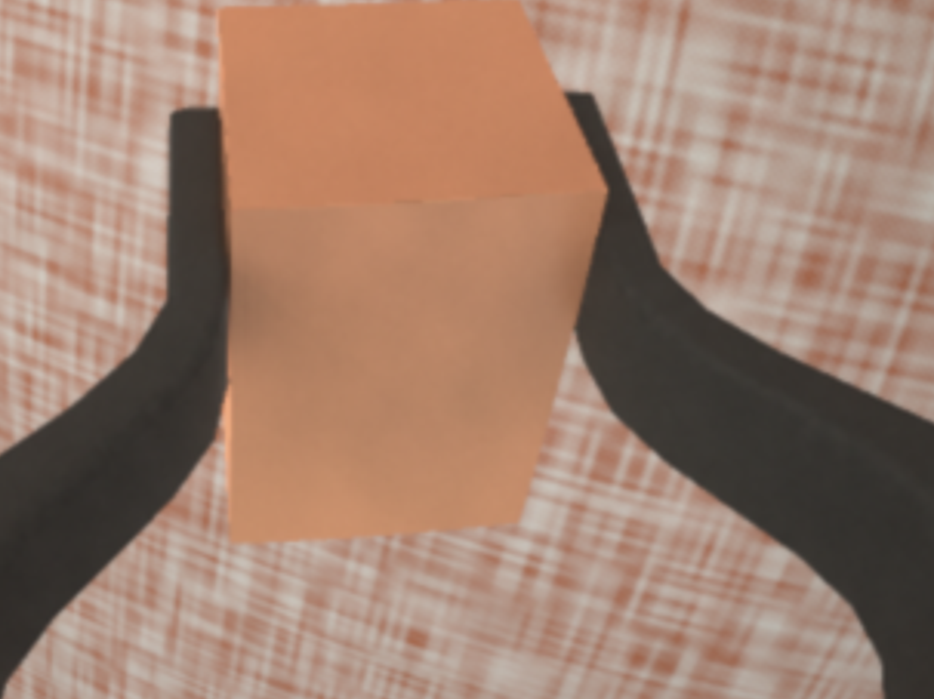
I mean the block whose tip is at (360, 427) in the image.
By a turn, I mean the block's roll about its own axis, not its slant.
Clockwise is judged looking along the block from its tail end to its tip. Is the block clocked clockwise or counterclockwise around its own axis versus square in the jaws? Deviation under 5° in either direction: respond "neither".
neither
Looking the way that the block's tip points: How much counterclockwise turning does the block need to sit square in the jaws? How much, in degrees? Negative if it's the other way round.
-1
